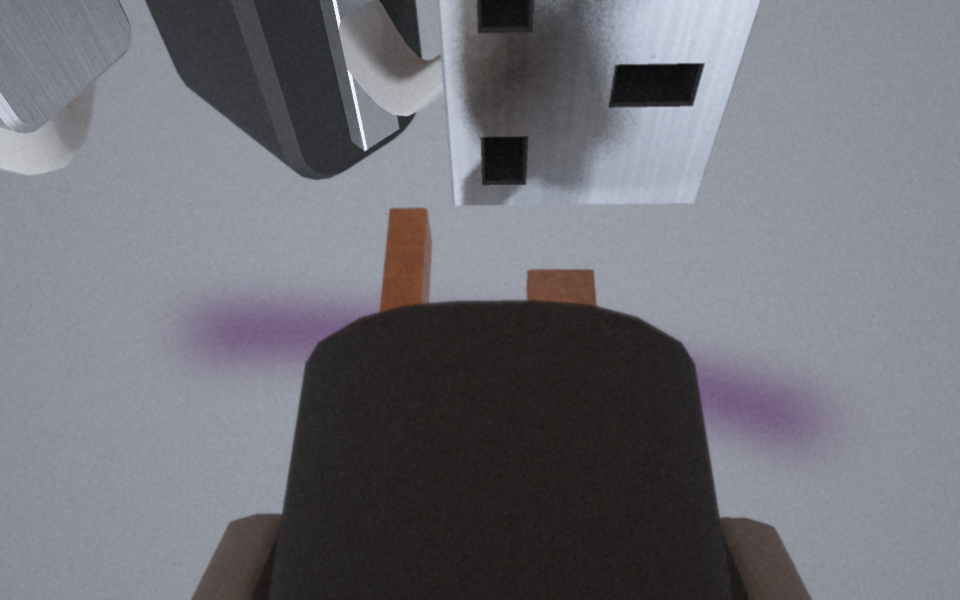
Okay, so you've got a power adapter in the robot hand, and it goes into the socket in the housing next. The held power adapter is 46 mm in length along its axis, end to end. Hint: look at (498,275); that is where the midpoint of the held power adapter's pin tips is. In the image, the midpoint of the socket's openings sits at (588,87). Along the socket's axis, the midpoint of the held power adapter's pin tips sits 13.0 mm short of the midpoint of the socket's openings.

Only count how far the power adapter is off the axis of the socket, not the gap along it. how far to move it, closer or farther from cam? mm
closer, 16.8 mm
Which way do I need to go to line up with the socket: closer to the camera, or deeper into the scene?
Closer to the camera.
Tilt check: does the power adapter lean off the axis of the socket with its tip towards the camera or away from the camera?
Towards
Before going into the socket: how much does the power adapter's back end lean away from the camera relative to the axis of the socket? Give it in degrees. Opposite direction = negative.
6
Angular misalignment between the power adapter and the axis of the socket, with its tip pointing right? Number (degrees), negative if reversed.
1
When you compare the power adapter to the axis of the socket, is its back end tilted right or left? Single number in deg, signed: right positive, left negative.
-1
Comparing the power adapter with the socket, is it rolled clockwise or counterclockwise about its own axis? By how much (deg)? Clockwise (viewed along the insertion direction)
0°
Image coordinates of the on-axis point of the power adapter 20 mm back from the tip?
(498,430)
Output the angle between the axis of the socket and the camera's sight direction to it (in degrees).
37
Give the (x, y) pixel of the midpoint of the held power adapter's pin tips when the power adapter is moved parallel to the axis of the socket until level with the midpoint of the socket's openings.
(497,200)
